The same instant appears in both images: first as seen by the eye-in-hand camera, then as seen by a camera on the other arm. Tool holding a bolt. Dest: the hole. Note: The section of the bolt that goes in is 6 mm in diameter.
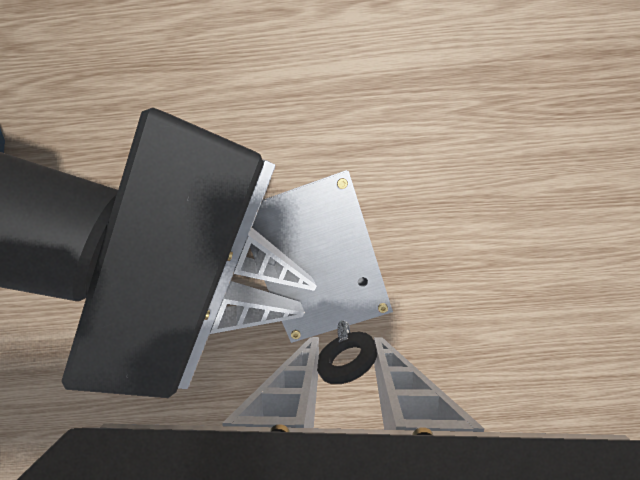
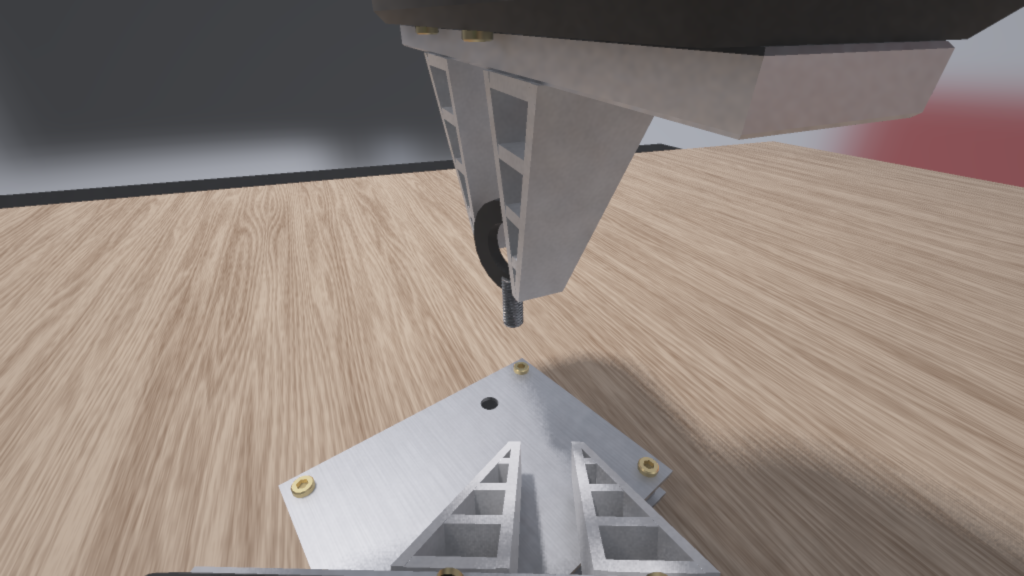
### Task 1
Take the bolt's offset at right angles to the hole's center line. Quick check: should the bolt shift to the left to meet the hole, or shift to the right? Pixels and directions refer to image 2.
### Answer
It should shift to the left.

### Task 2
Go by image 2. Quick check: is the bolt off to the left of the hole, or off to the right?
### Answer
It's off to the right.

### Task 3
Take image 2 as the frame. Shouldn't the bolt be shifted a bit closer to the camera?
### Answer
No
